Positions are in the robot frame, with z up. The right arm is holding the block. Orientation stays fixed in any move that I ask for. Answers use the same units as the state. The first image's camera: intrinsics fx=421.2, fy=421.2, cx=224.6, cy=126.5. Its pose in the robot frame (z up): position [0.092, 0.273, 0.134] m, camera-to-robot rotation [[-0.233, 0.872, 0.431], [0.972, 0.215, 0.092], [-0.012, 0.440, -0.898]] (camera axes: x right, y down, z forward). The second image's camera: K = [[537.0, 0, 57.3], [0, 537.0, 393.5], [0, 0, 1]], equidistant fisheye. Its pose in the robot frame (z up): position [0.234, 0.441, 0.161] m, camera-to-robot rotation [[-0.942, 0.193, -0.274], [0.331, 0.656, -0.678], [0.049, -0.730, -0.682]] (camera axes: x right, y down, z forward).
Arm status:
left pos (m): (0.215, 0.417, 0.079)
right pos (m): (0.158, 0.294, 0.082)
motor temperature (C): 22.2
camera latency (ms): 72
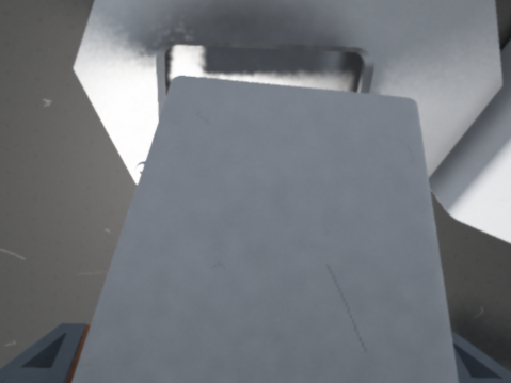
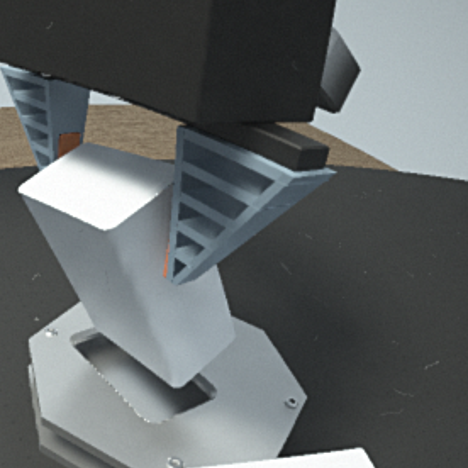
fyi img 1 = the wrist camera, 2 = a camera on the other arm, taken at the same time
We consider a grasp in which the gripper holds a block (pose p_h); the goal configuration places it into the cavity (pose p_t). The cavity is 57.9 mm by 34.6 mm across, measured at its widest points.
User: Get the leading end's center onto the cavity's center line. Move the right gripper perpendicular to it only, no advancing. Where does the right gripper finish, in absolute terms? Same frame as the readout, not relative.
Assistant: (0.162, 0.290, 0.082)
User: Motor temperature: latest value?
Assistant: 22.2 C
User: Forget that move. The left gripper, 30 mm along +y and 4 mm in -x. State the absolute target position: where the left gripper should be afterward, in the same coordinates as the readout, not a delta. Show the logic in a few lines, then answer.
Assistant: Now at (0.215, 0.417, 0.079)
Move by (-0.004, 0.030, 0.000)
x: 0.215 - 0.004 = 0.211
y: 0.417 + 0.030 = 0.447
z: 0.079 + 0.000 = 0.079
Final answer: (0.211, 0.447, 0.079)
